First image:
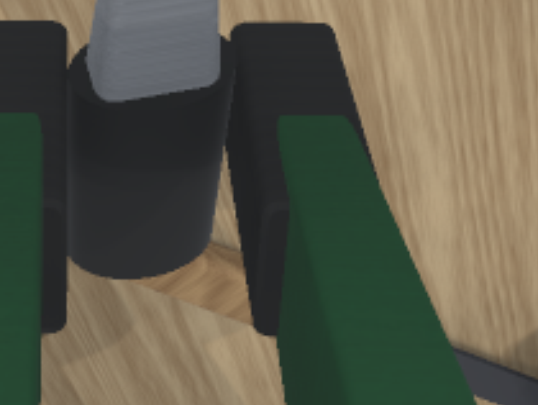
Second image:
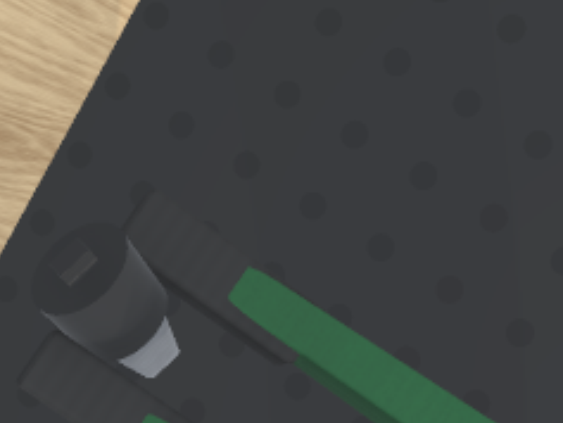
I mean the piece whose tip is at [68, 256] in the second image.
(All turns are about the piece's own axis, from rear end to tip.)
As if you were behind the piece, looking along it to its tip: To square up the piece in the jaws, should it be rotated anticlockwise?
No
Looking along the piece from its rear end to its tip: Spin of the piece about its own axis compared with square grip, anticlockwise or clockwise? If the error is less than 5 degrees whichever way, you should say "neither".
Anticlockwise
